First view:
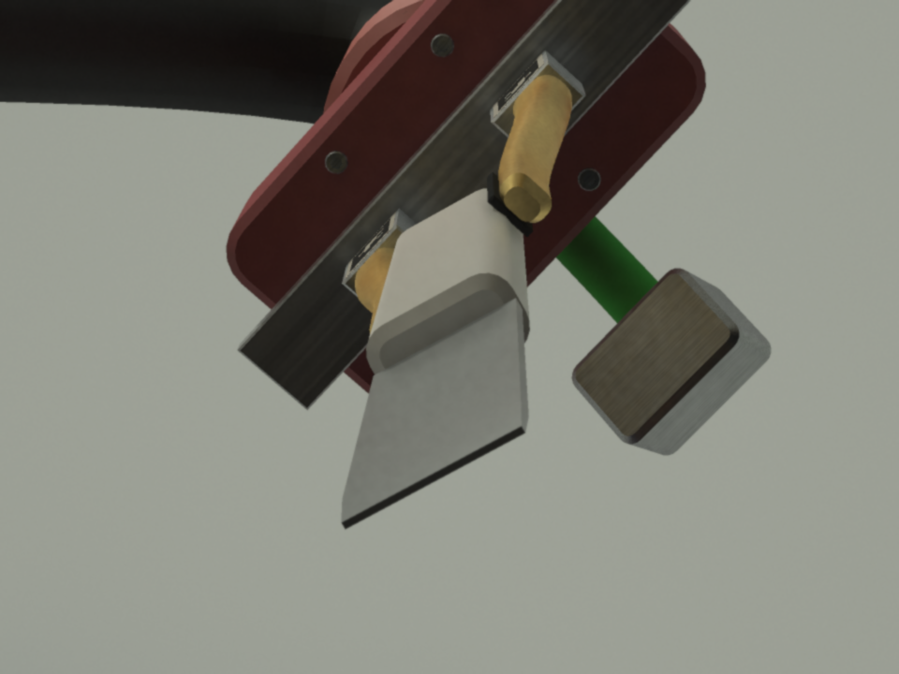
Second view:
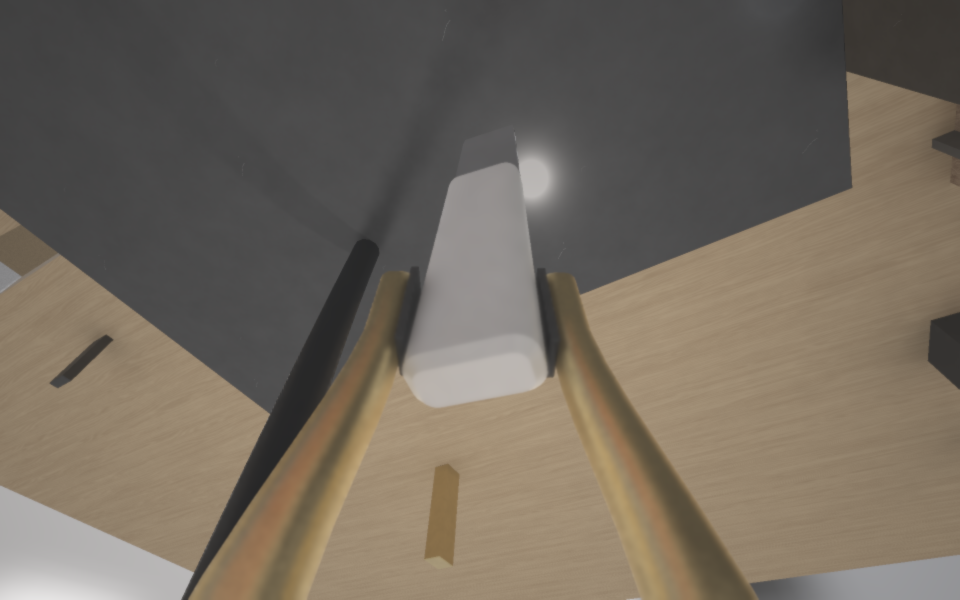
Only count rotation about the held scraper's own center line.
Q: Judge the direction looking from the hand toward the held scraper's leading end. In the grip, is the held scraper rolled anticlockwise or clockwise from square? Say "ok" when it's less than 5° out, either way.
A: anticlockwise

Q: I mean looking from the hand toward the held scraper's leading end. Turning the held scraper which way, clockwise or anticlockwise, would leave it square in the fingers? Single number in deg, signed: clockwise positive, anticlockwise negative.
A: 18

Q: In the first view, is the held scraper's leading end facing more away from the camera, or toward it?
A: toward
